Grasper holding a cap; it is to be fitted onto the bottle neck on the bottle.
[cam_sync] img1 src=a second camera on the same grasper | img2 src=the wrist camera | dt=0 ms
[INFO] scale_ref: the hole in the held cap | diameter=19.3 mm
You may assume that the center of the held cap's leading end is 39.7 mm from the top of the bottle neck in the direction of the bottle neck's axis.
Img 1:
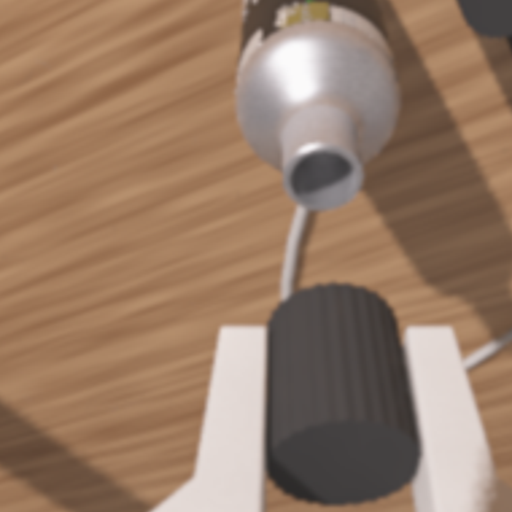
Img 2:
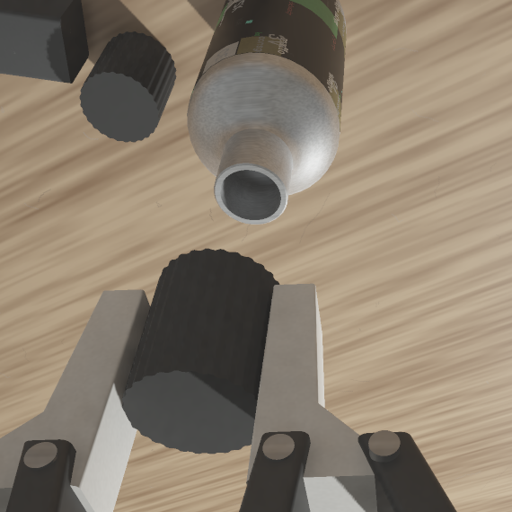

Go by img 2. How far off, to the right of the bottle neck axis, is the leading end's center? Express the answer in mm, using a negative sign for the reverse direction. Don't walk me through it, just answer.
-1.6

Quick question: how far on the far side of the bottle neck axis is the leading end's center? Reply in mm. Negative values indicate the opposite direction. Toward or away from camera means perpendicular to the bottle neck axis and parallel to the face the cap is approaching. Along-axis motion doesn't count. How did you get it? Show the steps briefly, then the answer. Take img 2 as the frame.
Img 2: leading end at (221, 295), bottle neck at (250, 195)
Img 1: leading end at (331, 330), bottle neck at (322, 179)
Let g be the gap along the axis, d the offset away from img 2's camera, and s the offset to the right in img 2
s ≈ -1.6 mm
In img 2 it looks 20.0 mm out along the axis: 0.59 g + 0.81 d + 0.01 s = 20.0
In img 1 it looks 26.9 mm out along the axis: 0.59 g - 0.73 d - 0.34 s = 26.9
Solving: g = 39.6 mm, d = -4.1 mm
So: -4.1

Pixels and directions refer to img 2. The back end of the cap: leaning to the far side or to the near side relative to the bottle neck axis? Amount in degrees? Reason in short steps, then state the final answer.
Leading end at (221, 295)
20 mm back along its center line: (204, 374)
If it were straight, that would be at (205, 372)
The difference has a component of 2.8 px to the far side
At about 3.64 px/mm, that's 2.8 / 3.64 = 0.8 mm
Its back end leans asin(0.8 / 20) = 2° that way, so its leading end points to the near side
So: Far side, 2°
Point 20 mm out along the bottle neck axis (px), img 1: (327, 240)
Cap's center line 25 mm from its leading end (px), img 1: (342, 445)
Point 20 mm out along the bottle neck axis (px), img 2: (239, 249)
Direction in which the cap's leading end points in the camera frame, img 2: [-0.01, -0.75, 0.66]
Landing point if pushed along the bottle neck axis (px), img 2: (247, 179)
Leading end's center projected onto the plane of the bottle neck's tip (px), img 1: (322, 196)
